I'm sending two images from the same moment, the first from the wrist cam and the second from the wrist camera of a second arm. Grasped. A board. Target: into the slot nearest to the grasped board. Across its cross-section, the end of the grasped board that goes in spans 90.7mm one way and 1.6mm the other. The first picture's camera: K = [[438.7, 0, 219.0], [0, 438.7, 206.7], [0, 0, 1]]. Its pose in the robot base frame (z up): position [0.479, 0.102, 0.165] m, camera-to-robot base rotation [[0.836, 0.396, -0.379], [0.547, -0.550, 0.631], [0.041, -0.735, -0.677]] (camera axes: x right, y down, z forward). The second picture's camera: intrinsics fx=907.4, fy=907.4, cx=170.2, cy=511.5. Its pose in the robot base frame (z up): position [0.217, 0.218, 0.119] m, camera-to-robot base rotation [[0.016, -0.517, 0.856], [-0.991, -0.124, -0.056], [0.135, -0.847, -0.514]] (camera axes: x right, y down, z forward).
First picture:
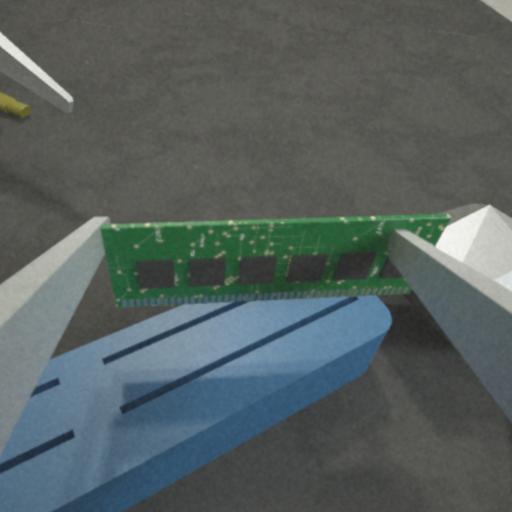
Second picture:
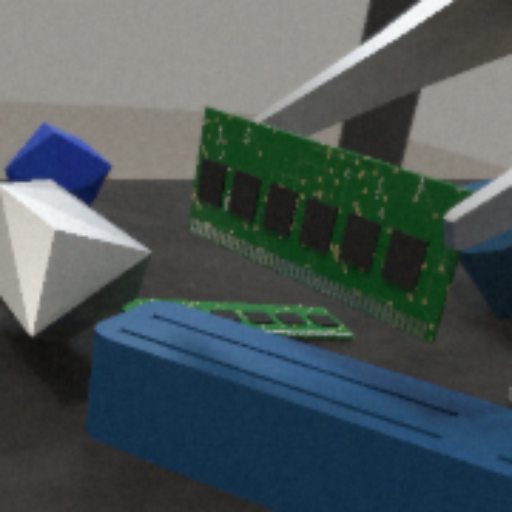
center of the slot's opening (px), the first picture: (252, 347)
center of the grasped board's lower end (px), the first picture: (266, 298)
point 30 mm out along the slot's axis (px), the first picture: (262, 293)
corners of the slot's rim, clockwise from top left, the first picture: (123, 404), (351, 295), (356, 300), (126, 412)
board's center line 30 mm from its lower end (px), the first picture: (279, 230)
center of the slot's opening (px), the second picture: (295, 362)
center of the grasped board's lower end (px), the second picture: (295, 279)
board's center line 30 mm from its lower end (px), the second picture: (321, 159)
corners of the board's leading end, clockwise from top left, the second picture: (192, 232), (196, 232), (426, 339), (422, 340)
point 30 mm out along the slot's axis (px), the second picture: (319, 253)
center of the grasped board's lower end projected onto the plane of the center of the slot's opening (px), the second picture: (279, 359)
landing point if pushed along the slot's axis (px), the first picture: (259, 337)
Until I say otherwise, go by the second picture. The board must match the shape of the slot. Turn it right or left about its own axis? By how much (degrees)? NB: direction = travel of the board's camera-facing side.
right, 23°
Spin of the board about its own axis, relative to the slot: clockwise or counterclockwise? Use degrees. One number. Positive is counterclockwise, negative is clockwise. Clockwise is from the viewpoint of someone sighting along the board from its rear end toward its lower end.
-23
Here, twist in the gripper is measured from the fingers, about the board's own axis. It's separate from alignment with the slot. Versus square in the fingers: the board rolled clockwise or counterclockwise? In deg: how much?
counterclockwise, 6°
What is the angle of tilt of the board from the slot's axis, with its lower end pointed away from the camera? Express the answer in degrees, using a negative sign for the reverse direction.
0
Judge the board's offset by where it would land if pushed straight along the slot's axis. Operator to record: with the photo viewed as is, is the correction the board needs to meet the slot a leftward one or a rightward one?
Rightward
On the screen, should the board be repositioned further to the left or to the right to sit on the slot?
It should be repositioned further to the right.
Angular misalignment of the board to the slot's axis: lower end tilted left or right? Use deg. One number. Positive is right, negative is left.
0
